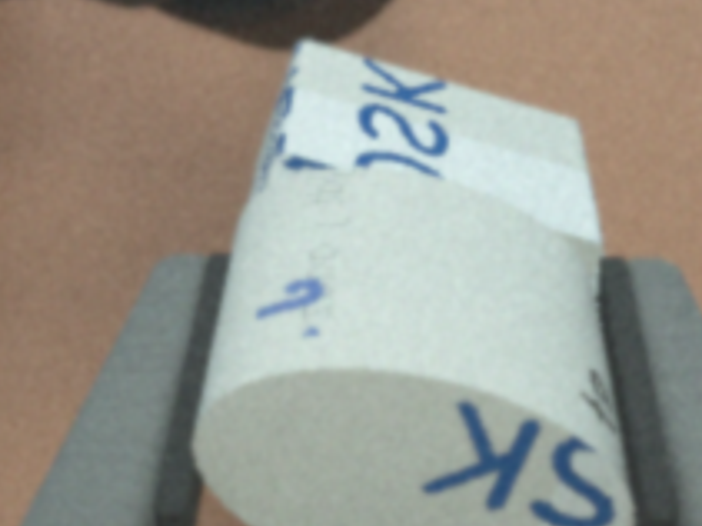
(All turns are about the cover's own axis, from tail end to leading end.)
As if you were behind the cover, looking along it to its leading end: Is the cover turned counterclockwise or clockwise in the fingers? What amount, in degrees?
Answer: 18 degrees clockwise
